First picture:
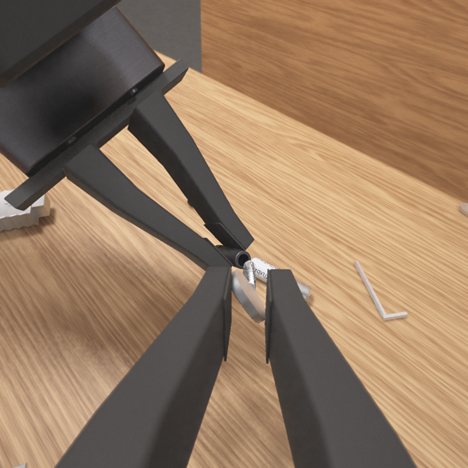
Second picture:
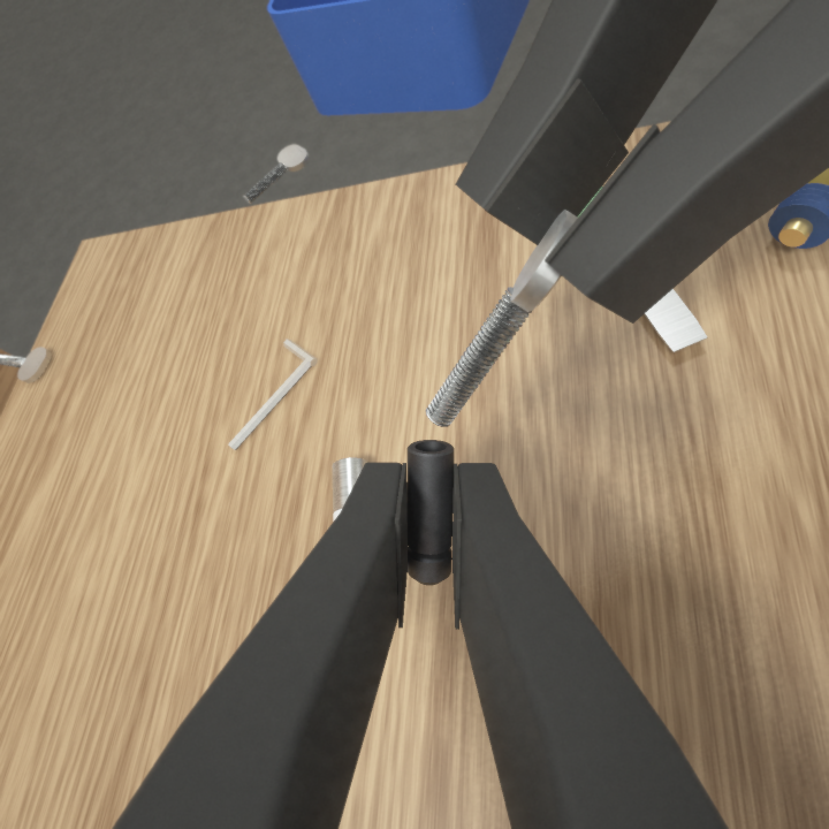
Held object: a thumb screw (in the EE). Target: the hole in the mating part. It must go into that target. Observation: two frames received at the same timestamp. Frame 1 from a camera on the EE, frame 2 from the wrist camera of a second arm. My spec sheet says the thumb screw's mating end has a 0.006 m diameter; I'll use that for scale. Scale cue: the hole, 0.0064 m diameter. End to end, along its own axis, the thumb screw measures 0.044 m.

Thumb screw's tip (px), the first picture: (249, 266)
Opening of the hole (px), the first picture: (243, 260)
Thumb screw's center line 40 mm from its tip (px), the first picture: (247, 300)
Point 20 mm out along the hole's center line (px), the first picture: (266, 267)
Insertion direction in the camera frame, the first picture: [-0.49, -0.08, 0.87]
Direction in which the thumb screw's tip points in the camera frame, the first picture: [0.07, -0.20, 0.98]
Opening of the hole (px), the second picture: (430, 446)
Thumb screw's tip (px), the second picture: (437, 417)
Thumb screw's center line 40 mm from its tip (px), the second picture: (560, 242)
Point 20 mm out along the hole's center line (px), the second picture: (431, 347)
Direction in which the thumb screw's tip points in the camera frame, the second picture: [-0.47, 0.71, 0.53]
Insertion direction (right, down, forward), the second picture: [0.00, 0.96, 0.27]
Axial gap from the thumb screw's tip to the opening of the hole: 5.6 mm
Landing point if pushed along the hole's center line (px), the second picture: (437, 444)
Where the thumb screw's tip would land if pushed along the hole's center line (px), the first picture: (243, 264)
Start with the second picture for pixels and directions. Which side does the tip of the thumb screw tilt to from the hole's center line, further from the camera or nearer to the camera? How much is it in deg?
Further, 20 degrees
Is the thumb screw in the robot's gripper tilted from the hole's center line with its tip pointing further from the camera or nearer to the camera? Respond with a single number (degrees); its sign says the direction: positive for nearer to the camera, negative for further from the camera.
-20
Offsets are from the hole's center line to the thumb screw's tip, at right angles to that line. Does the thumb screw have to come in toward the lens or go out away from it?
in
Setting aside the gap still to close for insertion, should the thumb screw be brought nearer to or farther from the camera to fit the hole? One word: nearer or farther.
nearer
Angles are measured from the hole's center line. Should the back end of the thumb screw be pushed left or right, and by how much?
Left, 28°
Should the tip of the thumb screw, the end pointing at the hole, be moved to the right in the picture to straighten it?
Yes
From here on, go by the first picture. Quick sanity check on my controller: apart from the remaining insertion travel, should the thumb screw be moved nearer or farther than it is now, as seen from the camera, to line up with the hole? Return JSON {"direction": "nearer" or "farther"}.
{"direction": "nearer"}
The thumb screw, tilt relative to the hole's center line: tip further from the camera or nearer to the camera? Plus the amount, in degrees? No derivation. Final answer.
Further, 30 degrees
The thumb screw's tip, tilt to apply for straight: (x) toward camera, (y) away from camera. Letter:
x
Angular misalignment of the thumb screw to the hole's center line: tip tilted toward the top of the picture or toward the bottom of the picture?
Up
